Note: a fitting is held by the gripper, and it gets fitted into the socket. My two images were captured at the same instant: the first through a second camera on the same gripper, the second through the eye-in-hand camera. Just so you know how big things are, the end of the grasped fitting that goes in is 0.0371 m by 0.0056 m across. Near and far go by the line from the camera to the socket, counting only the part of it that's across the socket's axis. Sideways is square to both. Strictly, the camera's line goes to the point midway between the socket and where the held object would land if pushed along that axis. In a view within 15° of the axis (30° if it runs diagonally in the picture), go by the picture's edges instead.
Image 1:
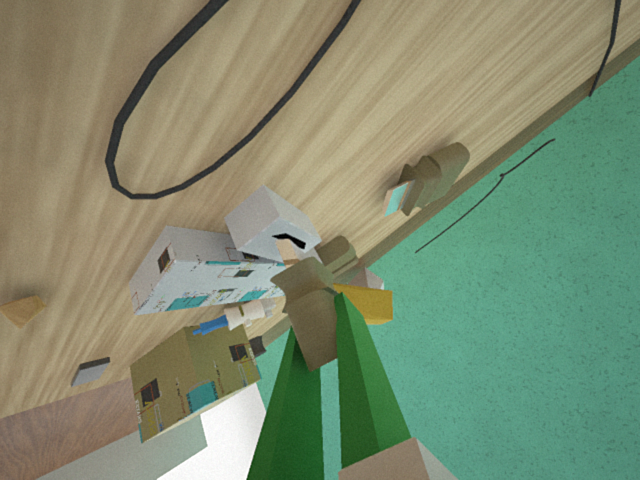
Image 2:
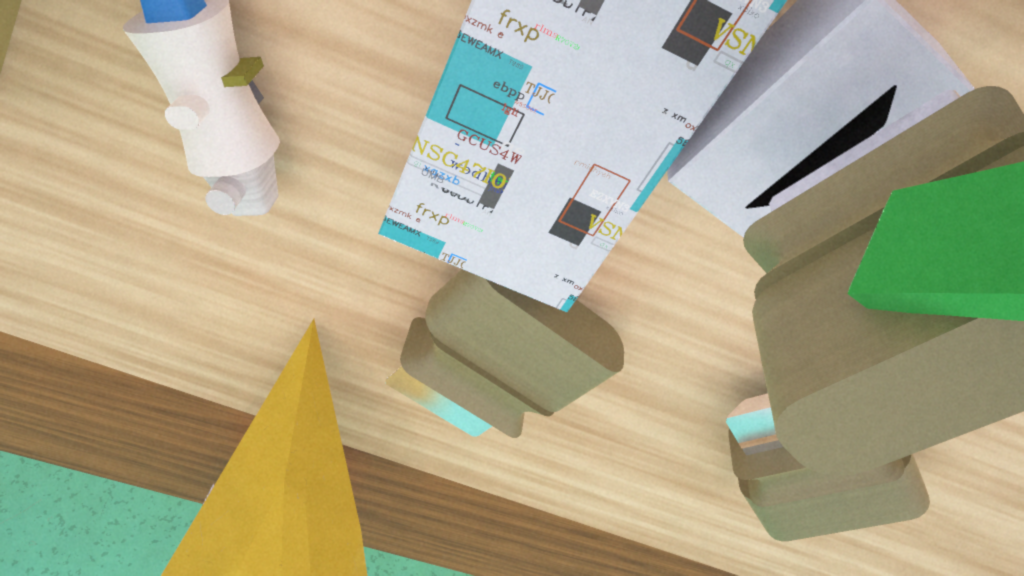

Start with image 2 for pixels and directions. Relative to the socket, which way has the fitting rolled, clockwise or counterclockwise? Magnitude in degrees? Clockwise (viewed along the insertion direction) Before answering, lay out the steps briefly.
Across its tip, its midline runs from [781, 204] to [950, 102]
Matched to the socket, that would run from [790, 213] to [941, 91]
So it's rolled about 10° clockwise
Final answer: clockwise, 10 deg
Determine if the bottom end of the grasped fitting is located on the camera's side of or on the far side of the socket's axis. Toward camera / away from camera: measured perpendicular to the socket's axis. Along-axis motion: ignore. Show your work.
Image 2: tip at [861, 156], socket at [823, 158]
Image 1: tip at [293, 248], socket at [293, 241]
Let g be the gap along the axis, d the offset away from image 2's camera, and s the offset to the right in image 2
s ≈ 6.3 mm
In image 2 it looks 2.3 mm out along the axis: 0.56 g + 0.83 d - 0.03 s = 2.3
In image 1 it looks 3.8 mm out along the axis: 0.89 g + 0.01 d - 0.46 s = 3.8
Solving: g = 7.5 mm, d = -2.1 mm
Final answer: camera's side
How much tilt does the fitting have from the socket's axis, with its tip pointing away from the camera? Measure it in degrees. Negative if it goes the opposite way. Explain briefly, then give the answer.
Tip at [861, 156]
50 mm back along its center line: [948, 324]
If it were straight, that would be at [944, 338]
The difference has a component of 12.1 px towards the camera
At about 4.88 px/mm, that's 12.1 / 4.88 = 2.5 mm
Its rear end leans asin(2.5 / 50) = 3° that way, so its tip points away from the camera
Final answer: 3
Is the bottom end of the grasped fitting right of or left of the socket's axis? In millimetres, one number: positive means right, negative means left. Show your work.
Tip at [861, 156], socket at [823, 158]
Gap along the axis ≈ 7.6 mm
Pushed straight in, it lands at [852, 137]
Its miss has a component of 34.4 px right
Scale that way ≈ 5.46 px/mm
Offset = 34.4 / 5.46 = 6.3 mm
Final answer: 6.3
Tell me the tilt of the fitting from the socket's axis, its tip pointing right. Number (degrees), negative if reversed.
-1
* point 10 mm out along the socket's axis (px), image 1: [300, 254]
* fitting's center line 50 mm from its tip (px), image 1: [331, 334]
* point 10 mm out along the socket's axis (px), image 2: [833, 184]
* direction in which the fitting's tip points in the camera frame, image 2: [0.13, -0.61, 0.78]
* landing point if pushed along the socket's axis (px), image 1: [287, 238]
